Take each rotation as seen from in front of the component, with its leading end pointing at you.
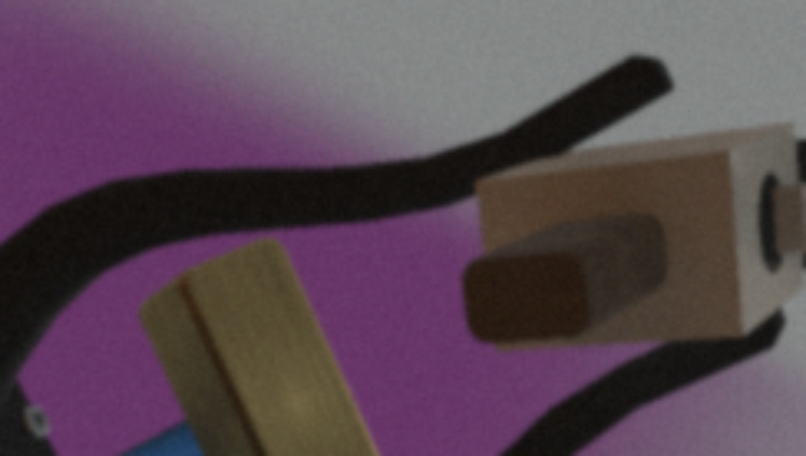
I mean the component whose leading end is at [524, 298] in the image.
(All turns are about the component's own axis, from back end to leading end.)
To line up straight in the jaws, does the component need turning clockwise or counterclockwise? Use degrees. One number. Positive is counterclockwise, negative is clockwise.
21

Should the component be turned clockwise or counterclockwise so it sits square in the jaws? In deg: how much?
Counterclockwise, 21°
